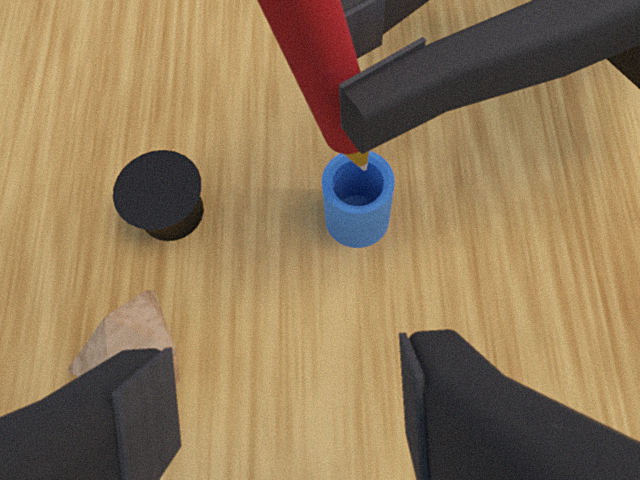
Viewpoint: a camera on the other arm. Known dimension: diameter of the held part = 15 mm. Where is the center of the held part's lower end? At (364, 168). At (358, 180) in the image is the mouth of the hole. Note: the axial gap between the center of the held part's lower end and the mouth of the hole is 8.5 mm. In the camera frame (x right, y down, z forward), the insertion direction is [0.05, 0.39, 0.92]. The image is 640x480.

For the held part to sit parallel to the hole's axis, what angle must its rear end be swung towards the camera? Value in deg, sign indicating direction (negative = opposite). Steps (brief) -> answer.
Leading end at (364, 168)
50 mm back along its center line: (333, 86)
If it were straight, that would be at (368, 67)
The difference has a component of 17.0 px nearer to the camera
At about 3.32 px/mm, that's 17.0 / 3.32 = 5.1 mm
Its rear end leans asin(5.1 / 50) = 6° that way, so its leading end points further from the camera
Answer: -6

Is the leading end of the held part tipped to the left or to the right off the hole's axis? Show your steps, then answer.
Leading end at (364, 168)
50 mm back along its center line: (333, 86)
If it were straight, that would be at (368, 67)
The difference has a component of 34.8 px to the left
At about 4.07 px/mm, that's 34.8 / 4.07 = 8.6 mm
Its rear end leans asin(8.6 / 50) = 10° that way, so its leading end points to the right
Answer: Right

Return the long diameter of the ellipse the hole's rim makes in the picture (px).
52

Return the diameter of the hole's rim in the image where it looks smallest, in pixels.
46

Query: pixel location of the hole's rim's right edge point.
(384, 181)

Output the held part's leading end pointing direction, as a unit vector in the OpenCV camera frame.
[0.22, 0.29, 0.93]

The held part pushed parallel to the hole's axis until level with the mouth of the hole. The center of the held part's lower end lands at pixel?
(363, 180)
